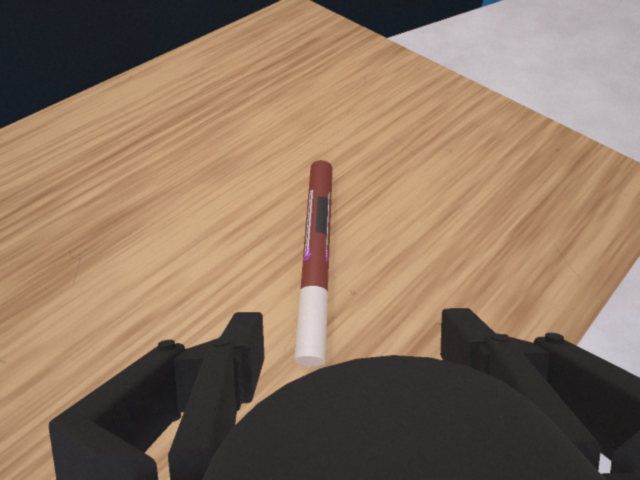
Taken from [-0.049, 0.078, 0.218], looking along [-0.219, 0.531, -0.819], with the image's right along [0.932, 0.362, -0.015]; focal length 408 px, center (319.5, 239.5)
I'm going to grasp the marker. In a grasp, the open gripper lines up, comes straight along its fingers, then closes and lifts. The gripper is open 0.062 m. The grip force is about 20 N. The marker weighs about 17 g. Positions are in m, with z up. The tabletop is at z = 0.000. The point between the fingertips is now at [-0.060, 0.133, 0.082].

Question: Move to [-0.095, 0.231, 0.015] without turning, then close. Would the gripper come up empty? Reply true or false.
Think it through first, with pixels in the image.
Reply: Open fingertips: [295, 219] and [393, 217]
Their height above the table: 0.015 m
Way in: clear.
The fingers overlap it by 0.010 m from their tips.
Width at the pads: 0.015 m
Once gripped, the pads press on it about 20° from head-on.
Weight: about 17 g
Center of mass: [316, 249]
The pads can hold that.
Answer: false
